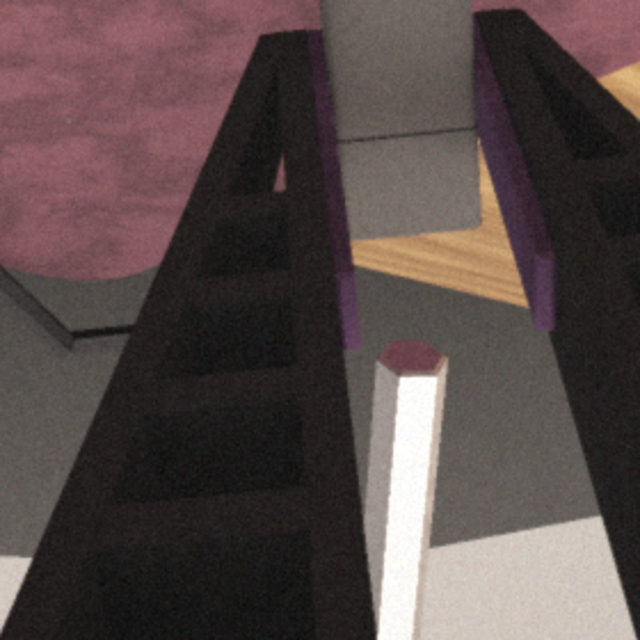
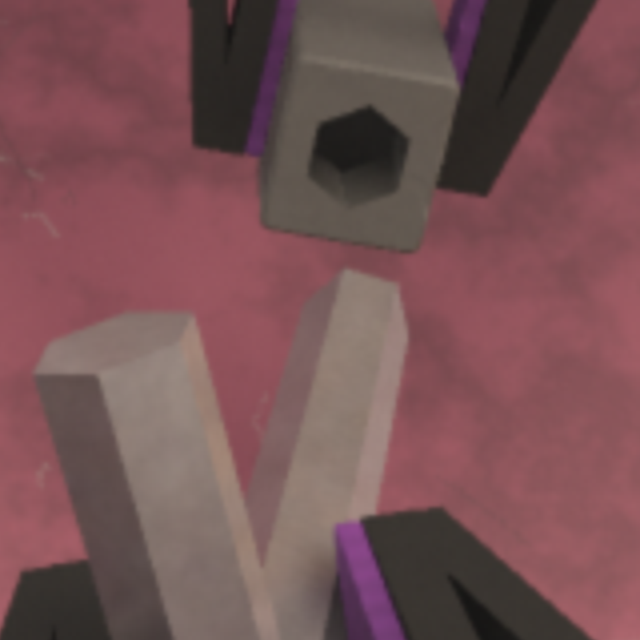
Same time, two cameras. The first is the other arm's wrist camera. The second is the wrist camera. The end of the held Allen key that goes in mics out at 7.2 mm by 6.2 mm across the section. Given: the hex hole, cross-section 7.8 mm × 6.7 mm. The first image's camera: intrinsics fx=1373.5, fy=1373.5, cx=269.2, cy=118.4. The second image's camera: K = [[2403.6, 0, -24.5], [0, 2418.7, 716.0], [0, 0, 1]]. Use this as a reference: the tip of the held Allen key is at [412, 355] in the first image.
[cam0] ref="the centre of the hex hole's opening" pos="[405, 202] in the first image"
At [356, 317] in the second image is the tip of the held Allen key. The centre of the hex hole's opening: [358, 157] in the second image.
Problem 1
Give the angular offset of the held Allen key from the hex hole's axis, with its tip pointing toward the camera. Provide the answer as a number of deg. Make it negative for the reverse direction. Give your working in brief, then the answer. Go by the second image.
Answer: Tip at [356, 317]
30 mm back along its center line: [311, 503]
If it were straight, that would be at [383, 516]
The difference has a component of 22.1 px toward the camera
At about 16.38 px/mm, that's 22.1 / 16.38 = 1.3 mm
Its rear end leans asin(1.3 / 30) = 2° that way, so its tip points away from the camera
Answer: -2

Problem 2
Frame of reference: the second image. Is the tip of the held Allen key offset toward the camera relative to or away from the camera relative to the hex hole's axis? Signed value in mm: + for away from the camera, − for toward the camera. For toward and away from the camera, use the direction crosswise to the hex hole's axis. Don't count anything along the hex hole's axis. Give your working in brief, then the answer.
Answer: The second image: tip at [356, 317], hex hole at [358, 157]
The first image: tip at [412, 355], hex hole at [405, 202]
Let g be the gap along the axis, d the offset away from the second image's camera, and s the offset to the right in the second image
s ≈ -1.7 mm
In the second image it looks 10.1 mm out along the axis: 0.31 g + 0.95 d + 0.01 s = 10.1
In the first image it looks 15.1 mm out along the axis: 0.88 g - 0.45 d + 0.13 s = 15.1
Solving: g = 19.6 mm, d = 4.3 mm
Answer: +4.3

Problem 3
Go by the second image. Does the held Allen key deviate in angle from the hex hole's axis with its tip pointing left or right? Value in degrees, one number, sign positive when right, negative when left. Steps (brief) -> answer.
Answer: Tip at [356, 317]
30 mm back along its center line: [311, 503]
If it were straight, that would be at [383, 516]
The difference has a component of 68.9 px left
At about 18.29 px/mm, that's 68.9 / 18.29 = 3.8 mm
Its rear end leans asin(3.8 / 30) = 7° that way, so its tip points right
Answer: +7

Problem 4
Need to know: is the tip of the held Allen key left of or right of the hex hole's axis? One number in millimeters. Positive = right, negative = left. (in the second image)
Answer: -1.7
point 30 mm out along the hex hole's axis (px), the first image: [424, 470]
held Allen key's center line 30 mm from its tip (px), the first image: [392, 589]
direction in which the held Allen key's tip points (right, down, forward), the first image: [0.03, -0.91, -0.41]
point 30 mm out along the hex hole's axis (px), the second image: [382, 309]
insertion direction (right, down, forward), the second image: [0.09, -0.51, 0.86]
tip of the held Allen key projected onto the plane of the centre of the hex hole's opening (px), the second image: [343, 218]
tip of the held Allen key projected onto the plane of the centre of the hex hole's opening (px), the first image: [399, 179]
